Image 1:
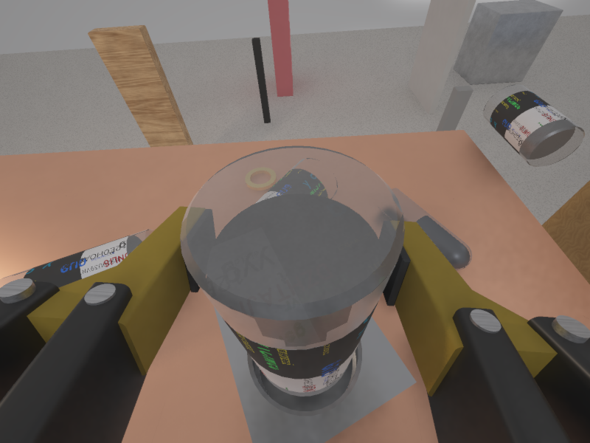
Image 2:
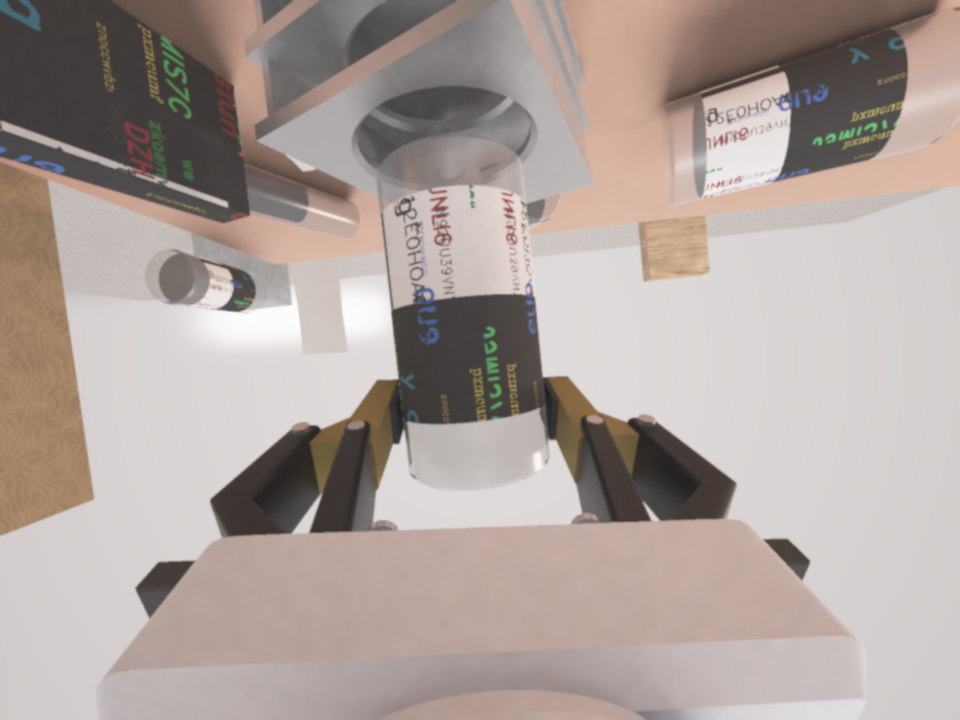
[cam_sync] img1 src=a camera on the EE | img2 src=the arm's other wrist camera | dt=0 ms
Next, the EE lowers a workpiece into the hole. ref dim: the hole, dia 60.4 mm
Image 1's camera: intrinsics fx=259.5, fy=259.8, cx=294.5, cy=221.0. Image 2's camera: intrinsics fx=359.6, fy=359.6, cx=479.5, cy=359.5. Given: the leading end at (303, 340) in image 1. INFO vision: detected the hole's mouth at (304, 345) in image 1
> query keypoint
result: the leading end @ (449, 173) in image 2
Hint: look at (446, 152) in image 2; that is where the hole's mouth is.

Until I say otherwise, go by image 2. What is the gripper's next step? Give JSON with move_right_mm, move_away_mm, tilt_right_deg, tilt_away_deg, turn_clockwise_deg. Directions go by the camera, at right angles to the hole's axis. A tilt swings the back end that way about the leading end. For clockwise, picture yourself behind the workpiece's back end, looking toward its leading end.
{"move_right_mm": -0.3, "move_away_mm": -0.6, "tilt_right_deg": 0, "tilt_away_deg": 0, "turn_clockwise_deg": 0}
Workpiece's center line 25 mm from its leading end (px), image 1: (301, 324)
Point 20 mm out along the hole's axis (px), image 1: (302, 333)
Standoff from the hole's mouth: 7 mm
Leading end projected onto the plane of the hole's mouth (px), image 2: (447, 152)
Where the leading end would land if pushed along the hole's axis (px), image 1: (303, 343)
